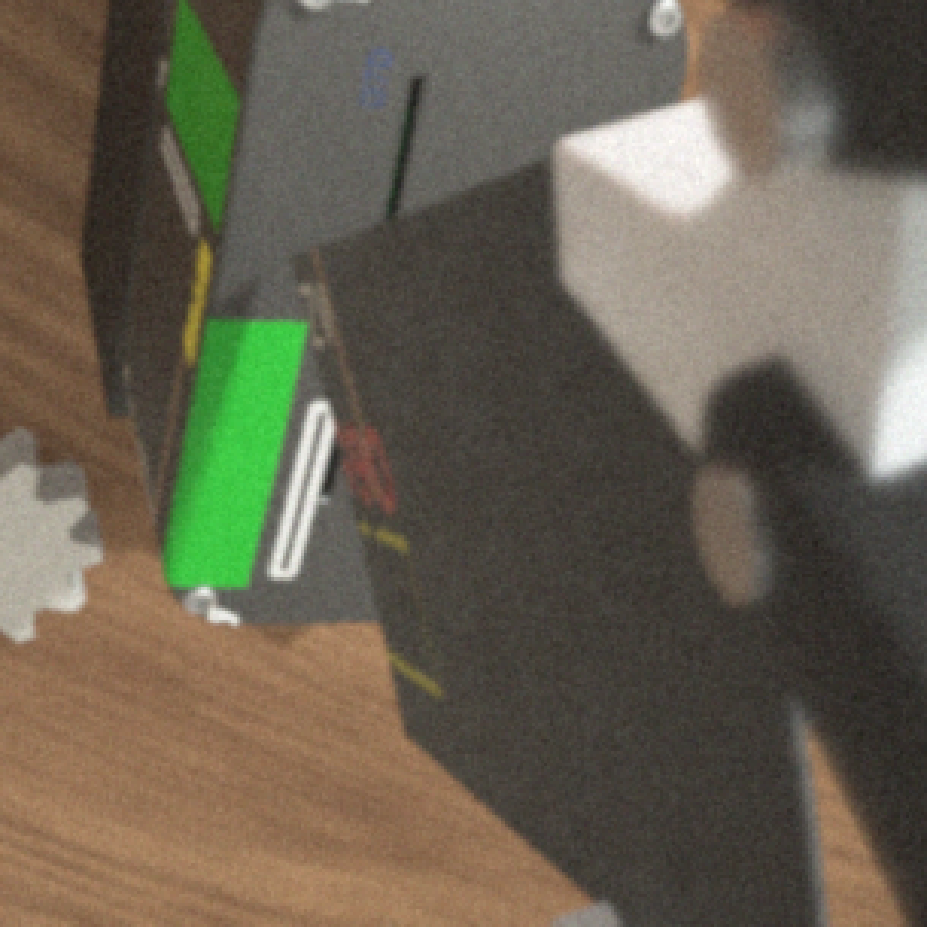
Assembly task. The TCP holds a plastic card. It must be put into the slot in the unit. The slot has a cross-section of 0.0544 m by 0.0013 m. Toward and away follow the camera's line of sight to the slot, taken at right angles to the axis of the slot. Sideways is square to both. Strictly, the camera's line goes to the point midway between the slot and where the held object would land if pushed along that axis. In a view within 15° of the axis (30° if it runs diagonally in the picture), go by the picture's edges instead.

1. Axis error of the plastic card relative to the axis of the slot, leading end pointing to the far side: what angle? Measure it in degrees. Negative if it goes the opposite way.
30

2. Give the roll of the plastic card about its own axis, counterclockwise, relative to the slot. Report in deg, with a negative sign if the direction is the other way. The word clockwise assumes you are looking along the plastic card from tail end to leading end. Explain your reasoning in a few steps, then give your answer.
Across its leading end, its midline runs from x=296, y=269 to x=405, y=721
Matched to the slot, that would run from x=369, y=260 to x=332, y=733
So it's rolled about 18° counterclockwise
So: 18

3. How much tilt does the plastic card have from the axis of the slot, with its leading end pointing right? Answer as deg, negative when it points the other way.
-13

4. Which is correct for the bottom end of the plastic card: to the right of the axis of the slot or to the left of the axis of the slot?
Left

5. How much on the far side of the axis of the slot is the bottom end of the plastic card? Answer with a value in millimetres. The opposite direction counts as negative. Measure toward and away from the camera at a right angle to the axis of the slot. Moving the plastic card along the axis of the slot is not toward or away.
10.2

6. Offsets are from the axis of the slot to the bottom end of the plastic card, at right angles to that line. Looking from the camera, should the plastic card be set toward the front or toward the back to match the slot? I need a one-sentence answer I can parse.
It should be set toward the front.
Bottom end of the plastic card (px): x=354, y=500
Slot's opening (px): x=371, y=306
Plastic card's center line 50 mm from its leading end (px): x=526, y=564
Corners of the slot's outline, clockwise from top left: x=410, y=86, x=422, y=87, x=330, y=493, x=320, y=493
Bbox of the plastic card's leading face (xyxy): [292, 267, 409, 722]
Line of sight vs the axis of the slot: 35°
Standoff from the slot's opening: 17.1 mm
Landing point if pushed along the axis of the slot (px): x=319, y=411
